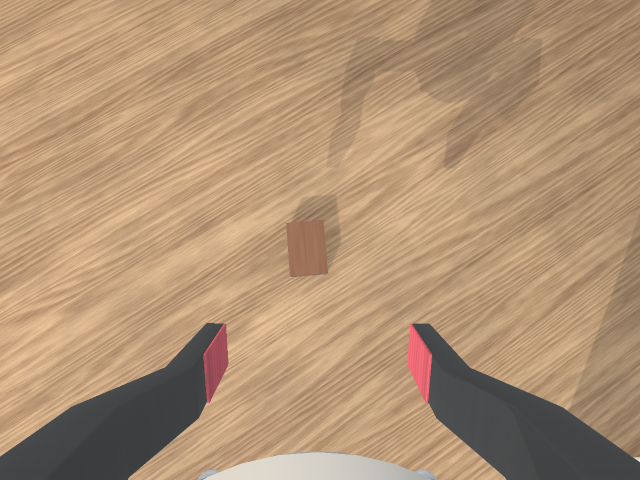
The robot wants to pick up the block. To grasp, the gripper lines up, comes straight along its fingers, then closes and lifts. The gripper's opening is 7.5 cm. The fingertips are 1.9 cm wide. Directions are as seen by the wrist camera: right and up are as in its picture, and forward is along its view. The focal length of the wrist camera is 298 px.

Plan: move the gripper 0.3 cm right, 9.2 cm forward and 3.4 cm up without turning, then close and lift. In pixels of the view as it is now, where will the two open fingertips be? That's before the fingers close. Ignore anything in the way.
(270, 252) and (374, 253)

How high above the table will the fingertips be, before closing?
0.7 cm

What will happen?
It's held firmly, and lifts cleanly.
